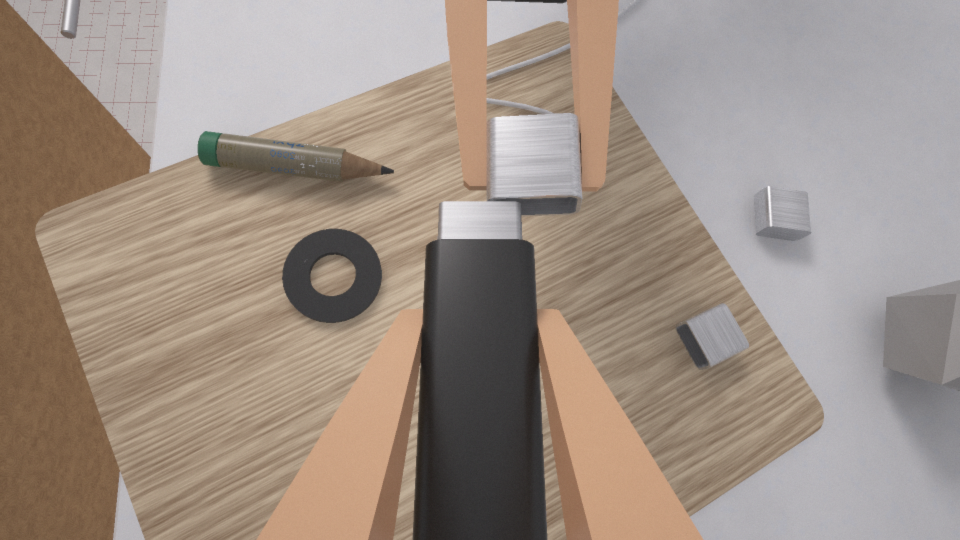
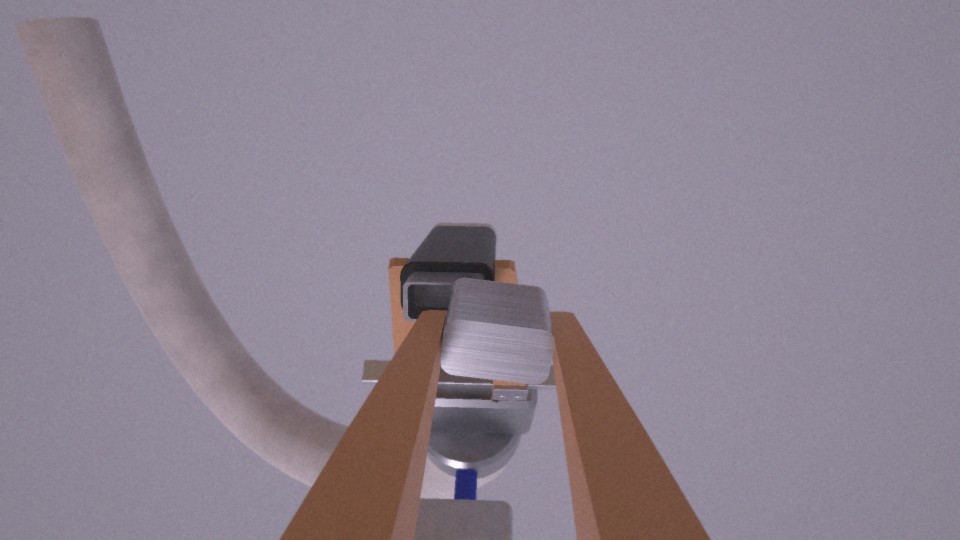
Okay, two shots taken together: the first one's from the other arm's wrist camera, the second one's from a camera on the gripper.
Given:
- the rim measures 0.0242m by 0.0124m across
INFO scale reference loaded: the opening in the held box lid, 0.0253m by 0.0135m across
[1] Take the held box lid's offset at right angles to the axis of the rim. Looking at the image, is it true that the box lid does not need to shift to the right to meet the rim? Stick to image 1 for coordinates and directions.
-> Yes
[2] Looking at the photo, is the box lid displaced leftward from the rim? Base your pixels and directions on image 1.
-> No
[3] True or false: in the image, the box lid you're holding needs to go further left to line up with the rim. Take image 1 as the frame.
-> True
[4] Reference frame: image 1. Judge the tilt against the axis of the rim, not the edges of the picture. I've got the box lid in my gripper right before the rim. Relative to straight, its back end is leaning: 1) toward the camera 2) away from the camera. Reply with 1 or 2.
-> 1
